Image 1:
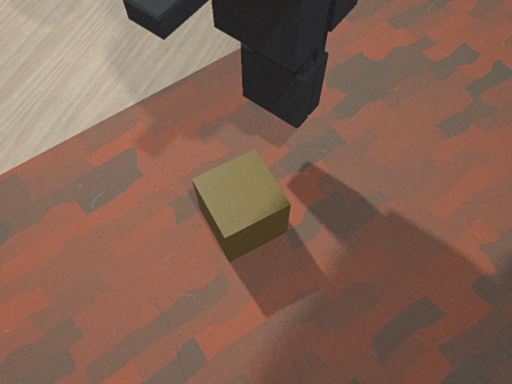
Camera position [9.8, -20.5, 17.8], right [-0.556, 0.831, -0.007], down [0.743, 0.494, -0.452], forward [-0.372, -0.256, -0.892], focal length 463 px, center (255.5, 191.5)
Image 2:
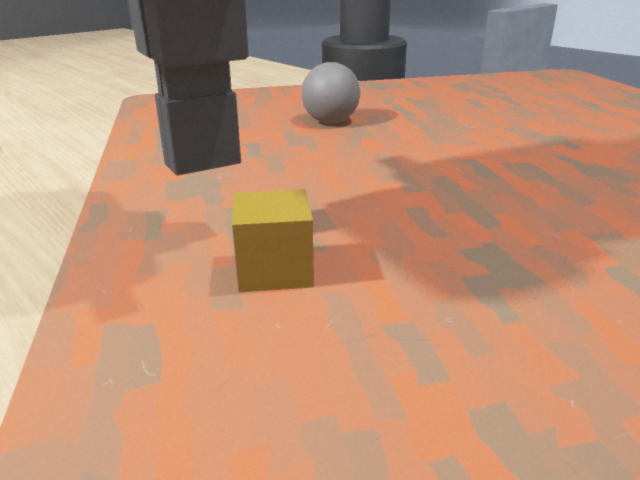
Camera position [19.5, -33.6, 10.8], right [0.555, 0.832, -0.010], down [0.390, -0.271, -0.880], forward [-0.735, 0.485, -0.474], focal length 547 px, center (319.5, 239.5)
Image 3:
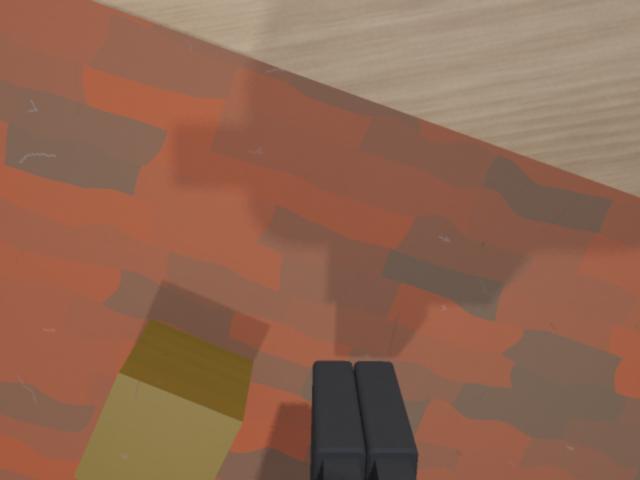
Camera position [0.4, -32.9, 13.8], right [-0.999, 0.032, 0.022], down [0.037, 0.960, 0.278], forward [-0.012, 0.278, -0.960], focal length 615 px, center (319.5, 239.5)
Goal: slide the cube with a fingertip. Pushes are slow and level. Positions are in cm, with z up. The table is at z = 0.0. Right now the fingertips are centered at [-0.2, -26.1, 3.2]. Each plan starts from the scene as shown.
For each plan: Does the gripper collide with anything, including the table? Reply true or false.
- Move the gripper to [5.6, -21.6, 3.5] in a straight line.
false
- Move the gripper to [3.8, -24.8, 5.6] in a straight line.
false
